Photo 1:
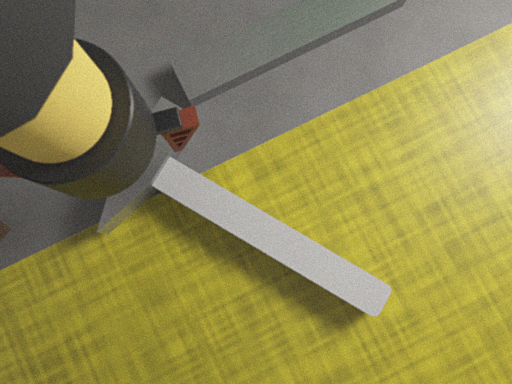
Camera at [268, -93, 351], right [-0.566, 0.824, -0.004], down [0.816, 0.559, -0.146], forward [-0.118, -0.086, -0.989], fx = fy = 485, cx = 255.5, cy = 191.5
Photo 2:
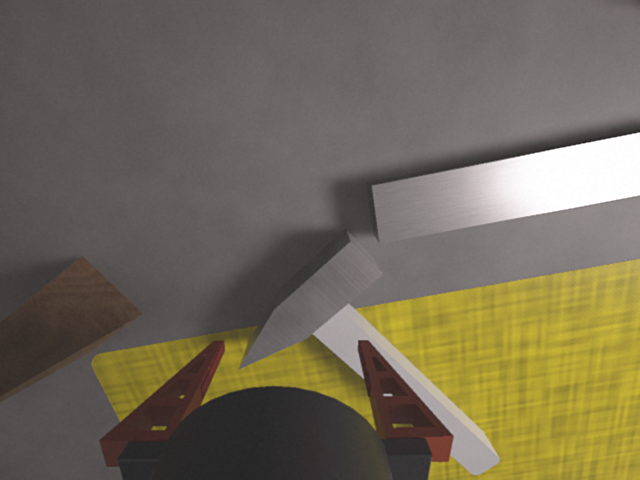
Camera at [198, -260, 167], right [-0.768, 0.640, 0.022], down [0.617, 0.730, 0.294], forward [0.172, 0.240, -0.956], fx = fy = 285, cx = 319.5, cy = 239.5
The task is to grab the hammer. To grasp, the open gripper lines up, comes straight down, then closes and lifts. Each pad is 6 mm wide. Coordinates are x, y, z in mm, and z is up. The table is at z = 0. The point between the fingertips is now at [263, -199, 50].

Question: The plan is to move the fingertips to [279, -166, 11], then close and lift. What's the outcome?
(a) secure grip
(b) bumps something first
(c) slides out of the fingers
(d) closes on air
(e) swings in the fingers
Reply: b

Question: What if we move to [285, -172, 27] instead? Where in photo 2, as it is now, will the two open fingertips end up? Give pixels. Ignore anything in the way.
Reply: [243, 370] and [350, 369]

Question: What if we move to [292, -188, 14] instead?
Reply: [220, 345] and [322, 344]

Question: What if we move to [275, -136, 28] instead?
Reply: [296, 397] and [399, 396]

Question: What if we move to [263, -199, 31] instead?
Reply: [236, 323] and [353, 322]
